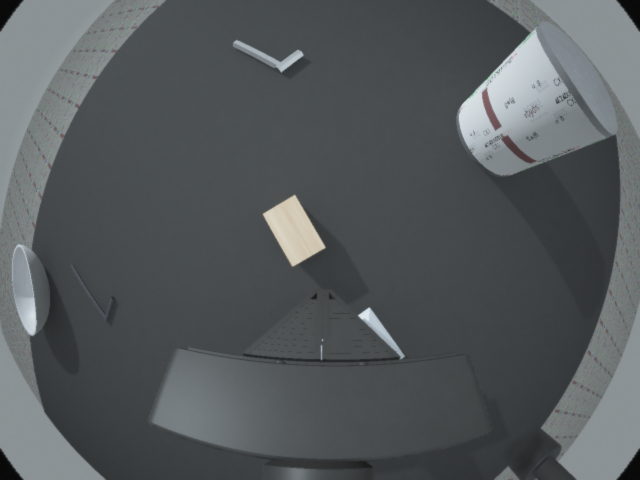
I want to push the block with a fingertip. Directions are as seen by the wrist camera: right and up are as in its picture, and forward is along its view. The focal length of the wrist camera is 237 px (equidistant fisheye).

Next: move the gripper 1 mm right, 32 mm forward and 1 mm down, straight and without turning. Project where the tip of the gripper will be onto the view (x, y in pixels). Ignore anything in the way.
(323, 284)

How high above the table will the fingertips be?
-13 mm

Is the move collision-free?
No
